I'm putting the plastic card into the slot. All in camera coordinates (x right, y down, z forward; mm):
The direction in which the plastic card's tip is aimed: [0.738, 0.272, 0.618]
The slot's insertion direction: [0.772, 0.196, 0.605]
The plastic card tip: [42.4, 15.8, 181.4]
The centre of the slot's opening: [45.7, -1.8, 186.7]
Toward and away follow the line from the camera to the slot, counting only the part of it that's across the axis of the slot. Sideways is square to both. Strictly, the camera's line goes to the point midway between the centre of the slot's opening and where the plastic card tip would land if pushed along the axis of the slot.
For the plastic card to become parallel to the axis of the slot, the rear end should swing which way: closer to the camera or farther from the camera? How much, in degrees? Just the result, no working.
farther, 1 degree

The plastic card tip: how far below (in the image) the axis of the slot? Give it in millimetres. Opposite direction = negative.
17.7

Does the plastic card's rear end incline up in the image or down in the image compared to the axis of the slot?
up

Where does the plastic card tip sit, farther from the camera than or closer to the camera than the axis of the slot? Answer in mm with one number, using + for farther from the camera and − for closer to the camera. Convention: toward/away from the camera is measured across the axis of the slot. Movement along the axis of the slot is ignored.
-5.5
